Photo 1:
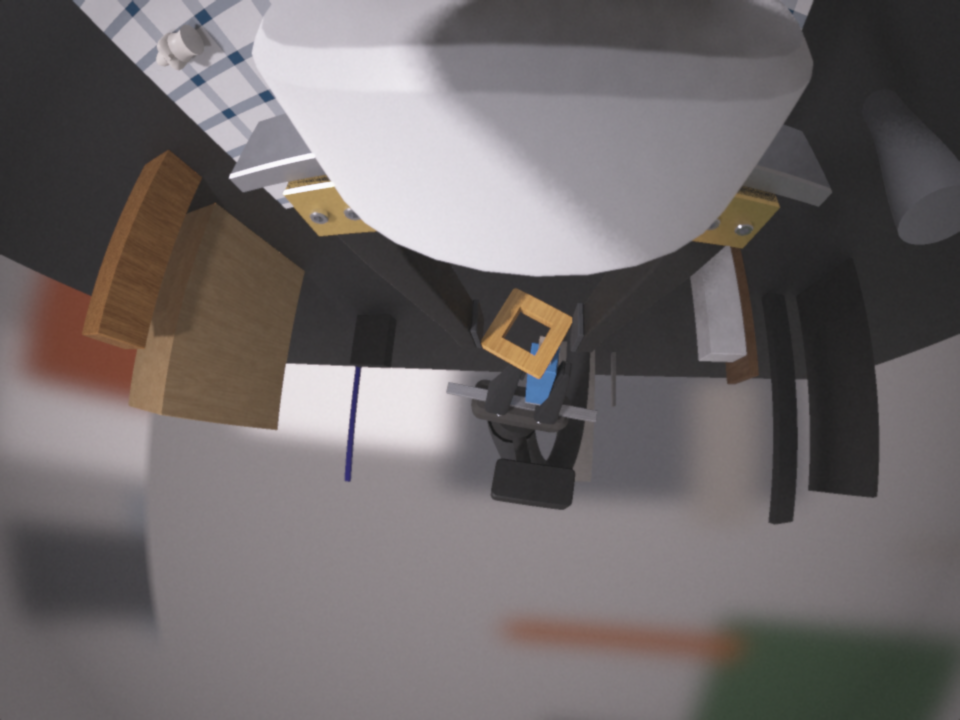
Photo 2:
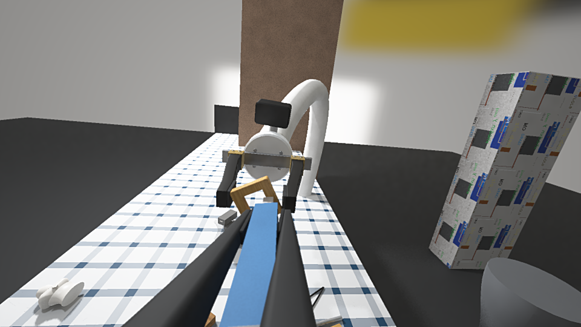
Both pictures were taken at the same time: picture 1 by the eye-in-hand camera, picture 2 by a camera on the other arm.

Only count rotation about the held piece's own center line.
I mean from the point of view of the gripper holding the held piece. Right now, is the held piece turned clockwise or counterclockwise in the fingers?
Clockwise

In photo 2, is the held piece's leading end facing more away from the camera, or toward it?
Toward
